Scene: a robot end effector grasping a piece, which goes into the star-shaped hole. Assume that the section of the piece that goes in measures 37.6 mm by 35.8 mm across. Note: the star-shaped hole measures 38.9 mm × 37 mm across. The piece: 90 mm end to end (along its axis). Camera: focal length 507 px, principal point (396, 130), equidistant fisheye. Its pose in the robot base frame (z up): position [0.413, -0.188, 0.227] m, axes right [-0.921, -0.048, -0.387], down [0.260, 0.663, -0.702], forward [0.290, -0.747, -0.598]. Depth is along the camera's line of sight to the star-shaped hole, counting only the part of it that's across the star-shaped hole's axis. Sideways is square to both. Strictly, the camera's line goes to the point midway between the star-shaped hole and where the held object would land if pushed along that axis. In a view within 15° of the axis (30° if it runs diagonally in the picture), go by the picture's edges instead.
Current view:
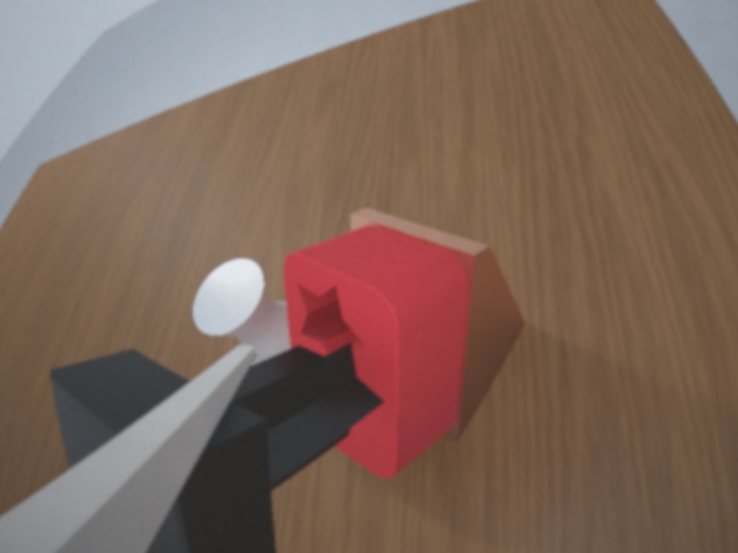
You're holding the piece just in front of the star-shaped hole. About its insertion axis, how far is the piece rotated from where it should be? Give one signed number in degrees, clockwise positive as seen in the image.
-6°

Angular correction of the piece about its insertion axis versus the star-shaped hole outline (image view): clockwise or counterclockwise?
clockwise

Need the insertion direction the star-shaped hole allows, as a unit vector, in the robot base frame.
[-0.42, -0.68, -0.60]

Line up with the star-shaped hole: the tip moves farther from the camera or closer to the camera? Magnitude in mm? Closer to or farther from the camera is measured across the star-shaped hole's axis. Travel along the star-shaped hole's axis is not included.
4.8 mm farther

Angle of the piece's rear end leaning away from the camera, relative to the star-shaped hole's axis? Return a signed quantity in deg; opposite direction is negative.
-17

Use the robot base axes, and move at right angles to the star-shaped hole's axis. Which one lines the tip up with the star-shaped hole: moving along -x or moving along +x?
+x

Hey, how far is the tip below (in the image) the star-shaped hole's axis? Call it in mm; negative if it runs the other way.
21.2

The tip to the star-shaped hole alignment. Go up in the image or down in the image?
up
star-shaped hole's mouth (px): (326, 324)
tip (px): (336, 385)
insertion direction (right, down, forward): [0.66, -0.14, 0.74]
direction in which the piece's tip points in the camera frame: [0.47, 0.05, 0.88]
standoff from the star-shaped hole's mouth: 12.6 mm
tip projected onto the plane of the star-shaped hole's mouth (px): (361, 369)
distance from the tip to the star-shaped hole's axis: 21.7 mm
